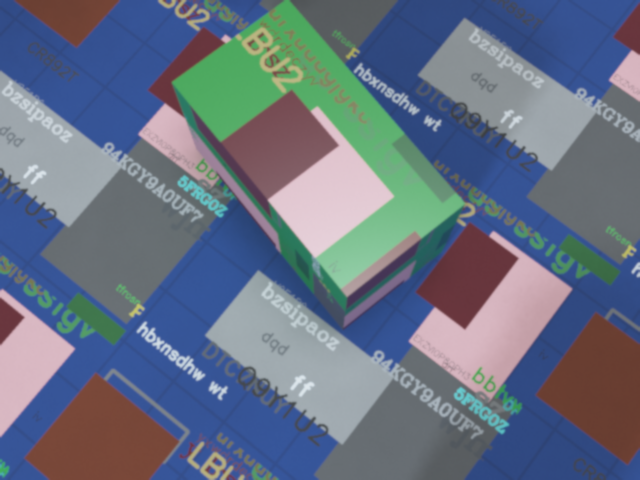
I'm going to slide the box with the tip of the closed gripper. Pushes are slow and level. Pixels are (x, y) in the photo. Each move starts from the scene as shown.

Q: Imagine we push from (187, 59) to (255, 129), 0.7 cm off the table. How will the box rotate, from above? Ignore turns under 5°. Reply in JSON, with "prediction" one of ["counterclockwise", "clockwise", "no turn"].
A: {"prediction": "no turn"}

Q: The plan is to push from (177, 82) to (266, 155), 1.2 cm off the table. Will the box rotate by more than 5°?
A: No

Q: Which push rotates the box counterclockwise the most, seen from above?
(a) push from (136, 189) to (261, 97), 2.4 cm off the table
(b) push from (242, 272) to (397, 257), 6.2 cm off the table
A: (b)
